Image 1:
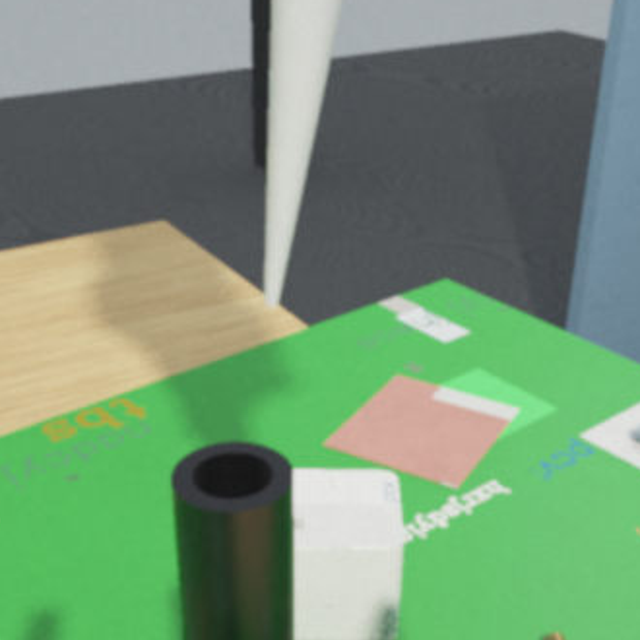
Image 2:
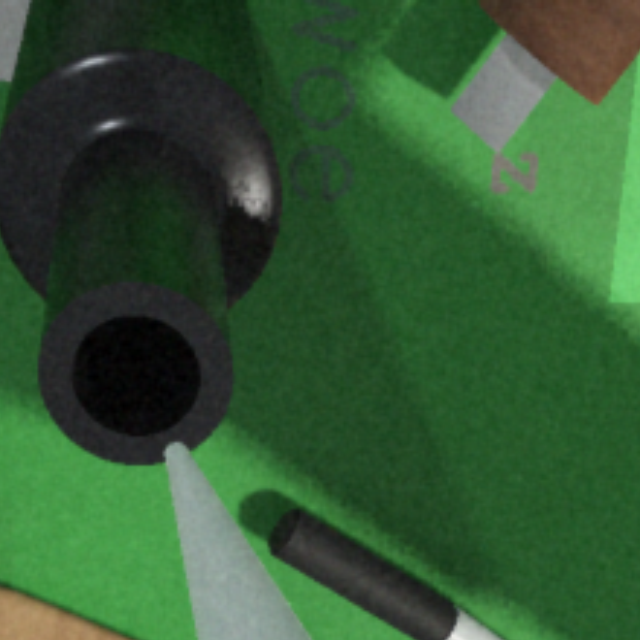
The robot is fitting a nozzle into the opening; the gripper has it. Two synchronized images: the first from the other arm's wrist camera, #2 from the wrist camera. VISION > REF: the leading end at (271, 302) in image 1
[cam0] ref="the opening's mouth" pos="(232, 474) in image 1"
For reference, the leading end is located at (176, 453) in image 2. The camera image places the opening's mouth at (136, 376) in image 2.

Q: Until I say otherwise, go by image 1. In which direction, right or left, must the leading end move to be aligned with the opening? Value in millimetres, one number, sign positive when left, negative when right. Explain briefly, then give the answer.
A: Leading end at (271, 302), opening at (232, 474)
Gap along the axis ≈ 29.3 mm
Pushed straight in, it lands at (273, 473)
Its miss has a component of 41.1 px right
Scale that way ≈ 6.43 px/mm
Offset = 41.1 / 6.43 = 6.4 mm
Answer: +6.4
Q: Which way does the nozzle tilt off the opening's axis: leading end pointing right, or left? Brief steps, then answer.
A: Leading end at (271, 302)
30 mm back along its center line: (295, 96)
If it were straight, that would be at (267, 89)
The difference has a component of 26.8 px right
At about 7.88 px/mm, that's 26.8 / 7.88 = 3.4 mm
Its tail end leans asin(3.4 / 30) = 7° that way, so its leading end points left
Answer: Left
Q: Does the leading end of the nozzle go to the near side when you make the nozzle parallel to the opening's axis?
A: Yes
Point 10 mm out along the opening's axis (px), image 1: (230, 420)
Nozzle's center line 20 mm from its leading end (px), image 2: (216, 555)
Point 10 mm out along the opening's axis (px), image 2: (135, 418)
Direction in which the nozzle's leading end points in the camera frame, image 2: [-0.25, -0.53, 0.81]
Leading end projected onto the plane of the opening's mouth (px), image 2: (172, 325)
